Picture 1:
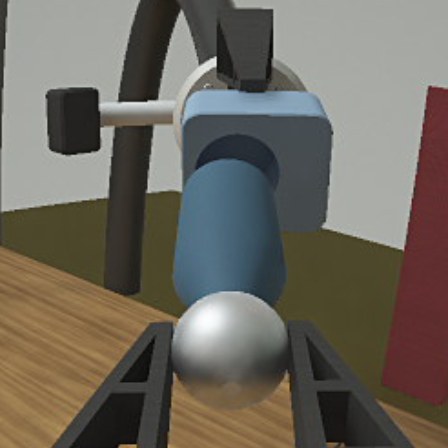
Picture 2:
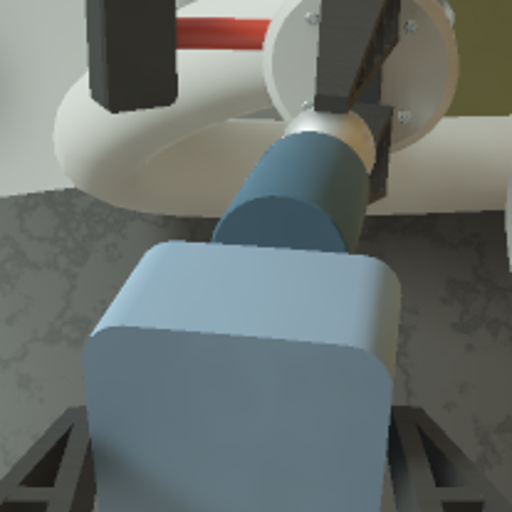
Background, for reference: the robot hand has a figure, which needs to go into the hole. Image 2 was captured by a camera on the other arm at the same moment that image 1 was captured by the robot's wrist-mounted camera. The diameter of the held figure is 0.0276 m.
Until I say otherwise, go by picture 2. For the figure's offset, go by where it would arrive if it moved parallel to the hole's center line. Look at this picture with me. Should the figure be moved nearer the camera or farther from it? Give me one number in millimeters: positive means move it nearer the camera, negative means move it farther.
-2 mm
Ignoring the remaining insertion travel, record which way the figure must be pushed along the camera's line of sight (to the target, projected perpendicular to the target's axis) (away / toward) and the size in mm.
Away, 2 mm
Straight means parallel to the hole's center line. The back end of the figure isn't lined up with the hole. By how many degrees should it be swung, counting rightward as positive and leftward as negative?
-2°
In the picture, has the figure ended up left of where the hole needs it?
Yes
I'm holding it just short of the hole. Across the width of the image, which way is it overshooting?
To the left.
